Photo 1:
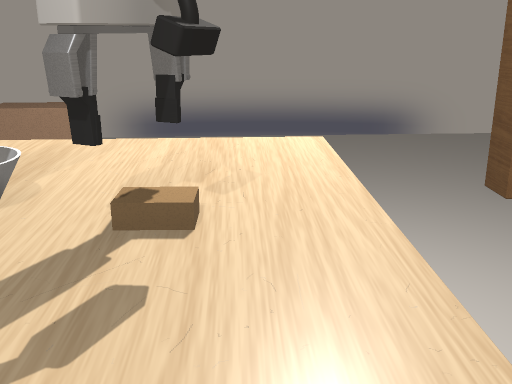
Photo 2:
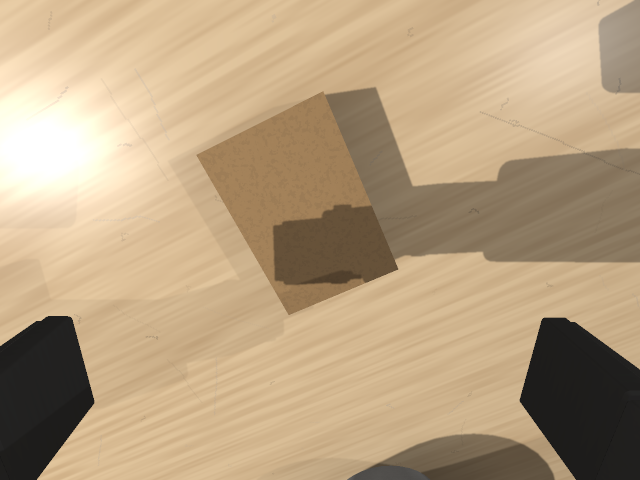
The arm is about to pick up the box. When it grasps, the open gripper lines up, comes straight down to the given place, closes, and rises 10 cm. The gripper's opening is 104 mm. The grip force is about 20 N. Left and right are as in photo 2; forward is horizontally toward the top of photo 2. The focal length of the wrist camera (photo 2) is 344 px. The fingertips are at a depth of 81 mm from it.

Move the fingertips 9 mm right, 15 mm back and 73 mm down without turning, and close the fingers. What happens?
It slips out as the fingers close.
